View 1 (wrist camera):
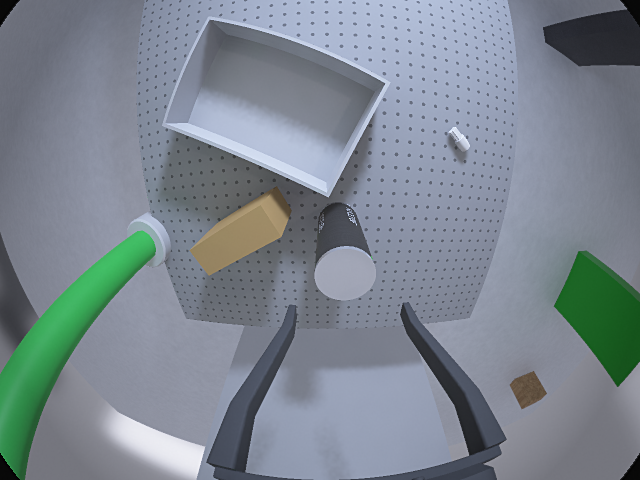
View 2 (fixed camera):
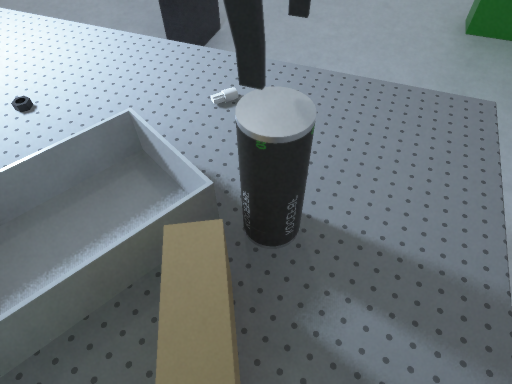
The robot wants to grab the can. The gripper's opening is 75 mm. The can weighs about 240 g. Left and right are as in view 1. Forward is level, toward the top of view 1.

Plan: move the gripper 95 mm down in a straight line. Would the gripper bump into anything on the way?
No
